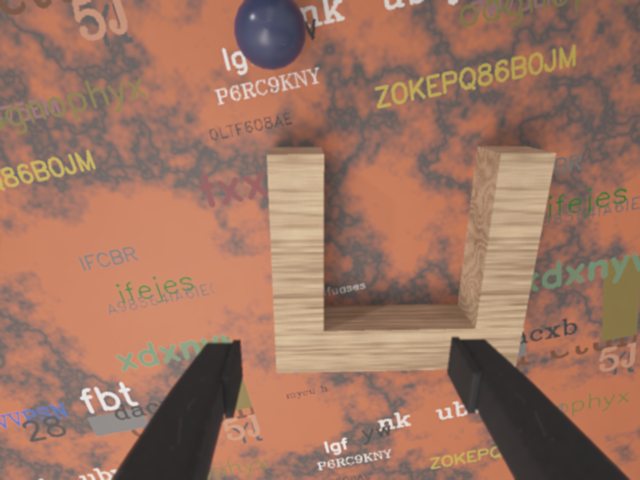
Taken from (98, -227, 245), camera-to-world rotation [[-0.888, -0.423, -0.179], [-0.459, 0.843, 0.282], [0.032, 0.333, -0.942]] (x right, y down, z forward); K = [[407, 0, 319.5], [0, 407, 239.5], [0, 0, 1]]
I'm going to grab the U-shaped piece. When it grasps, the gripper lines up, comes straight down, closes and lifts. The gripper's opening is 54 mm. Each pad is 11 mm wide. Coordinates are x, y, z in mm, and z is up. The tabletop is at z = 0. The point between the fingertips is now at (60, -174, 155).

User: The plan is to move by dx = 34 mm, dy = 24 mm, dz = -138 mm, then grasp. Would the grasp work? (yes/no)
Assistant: no

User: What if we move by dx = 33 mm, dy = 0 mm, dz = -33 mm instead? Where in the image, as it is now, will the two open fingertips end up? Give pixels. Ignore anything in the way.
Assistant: (162, 257) and (331, 256)

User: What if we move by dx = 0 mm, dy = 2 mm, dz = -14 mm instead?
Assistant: (246, 333) and (430, 331)

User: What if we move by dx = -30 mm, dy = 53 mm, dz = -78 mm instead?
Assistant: (278, 365) and (388, 363)
